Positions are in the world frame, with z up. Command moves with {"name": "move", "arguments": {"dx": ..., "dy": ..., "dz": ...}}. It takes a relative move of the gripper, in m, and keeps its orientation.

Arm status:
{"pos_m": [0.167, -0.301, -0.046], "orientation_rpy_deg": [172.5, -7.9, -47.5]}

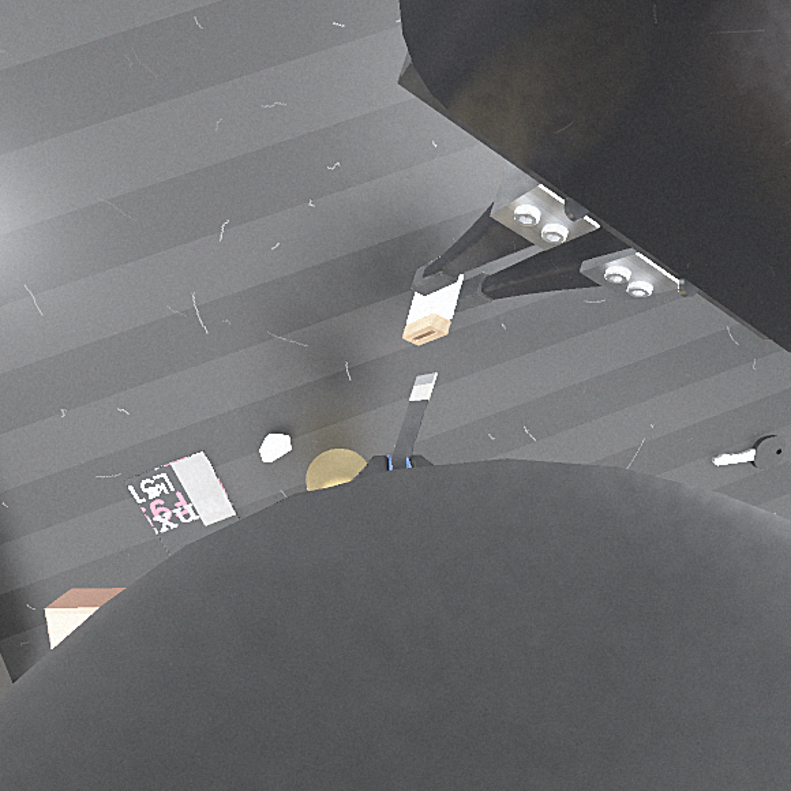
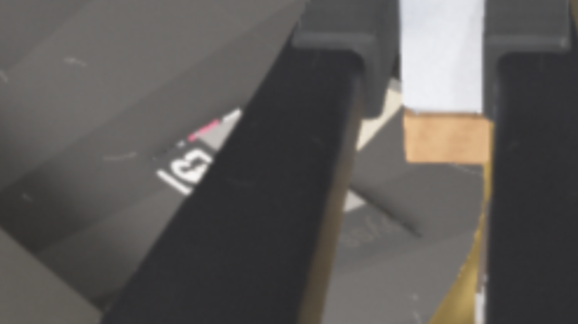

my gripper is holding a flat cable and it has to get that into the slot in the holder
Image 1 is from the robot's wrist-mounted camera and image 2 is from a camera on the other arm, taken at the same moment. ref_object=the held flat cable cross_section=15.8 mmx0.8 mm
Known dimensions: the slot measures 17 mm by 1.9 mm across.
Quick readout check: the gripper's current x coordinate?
0.167
